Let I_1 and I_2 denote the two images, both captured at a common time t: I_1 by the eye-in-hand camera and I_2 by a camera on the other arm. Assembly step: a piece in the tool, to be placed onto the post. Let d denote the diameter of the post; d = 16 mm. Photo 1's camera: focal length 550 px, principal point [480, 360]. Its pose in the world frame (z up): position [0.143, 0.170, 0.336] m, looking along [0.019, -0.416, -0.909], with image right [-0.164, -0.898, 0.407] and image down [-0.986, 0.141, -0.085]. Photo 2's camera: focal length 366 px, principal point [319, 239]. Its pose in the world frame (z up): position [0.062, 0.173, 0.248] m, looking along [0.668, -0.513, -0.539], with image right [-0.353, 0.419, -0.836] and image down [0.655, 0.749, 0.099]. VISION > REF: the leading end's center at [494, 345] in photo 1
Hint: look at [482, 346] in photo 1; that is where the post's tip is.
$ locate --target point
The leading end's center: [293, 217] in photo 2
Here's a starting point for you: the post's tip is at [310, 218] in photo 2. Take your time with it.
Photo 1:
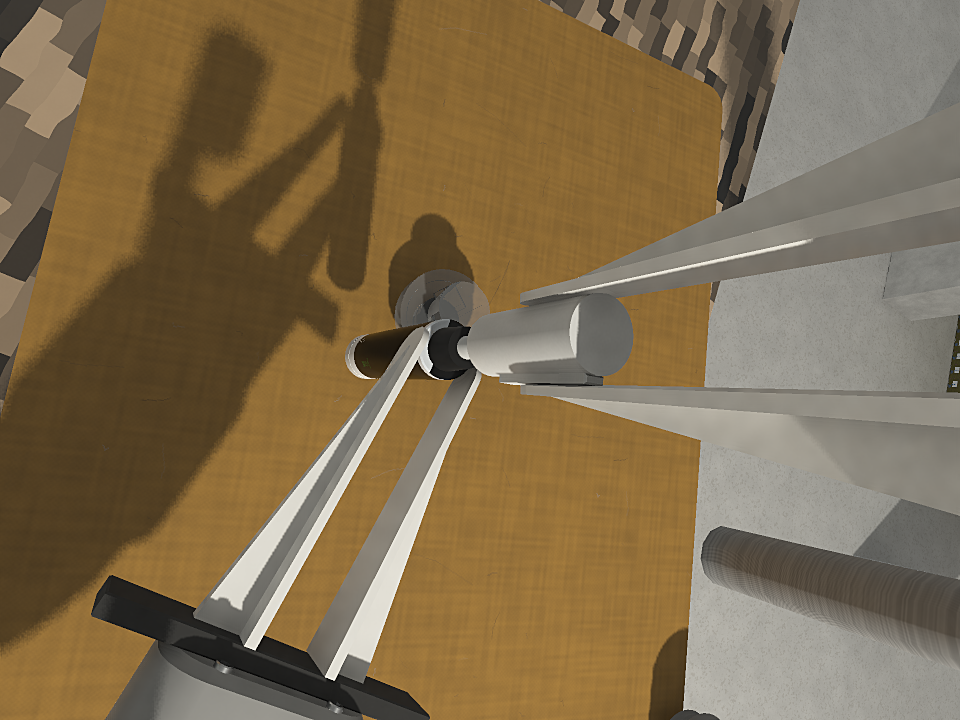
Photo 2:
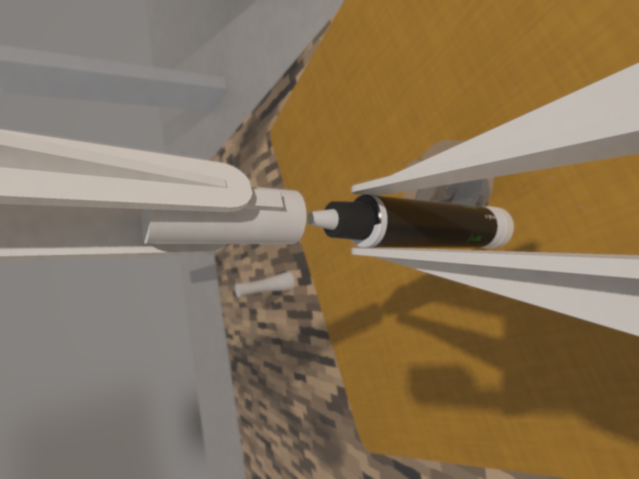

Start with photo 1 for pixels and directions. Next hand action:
It's lined up and straight, so slide it straight on.
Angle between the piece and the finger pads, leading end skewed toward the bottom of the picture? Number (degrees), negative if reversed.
0
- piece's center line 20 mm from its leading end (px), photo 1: [530, 341]
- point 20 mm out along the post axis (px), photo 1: [516, 343]
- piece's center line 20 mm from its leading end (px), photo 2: [240, 214]
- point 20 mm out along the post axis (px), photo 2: [261, 215]
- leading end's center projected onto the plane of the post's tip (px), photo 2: [310, 218]
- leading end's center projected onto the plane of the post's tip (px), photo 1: [482, 346]
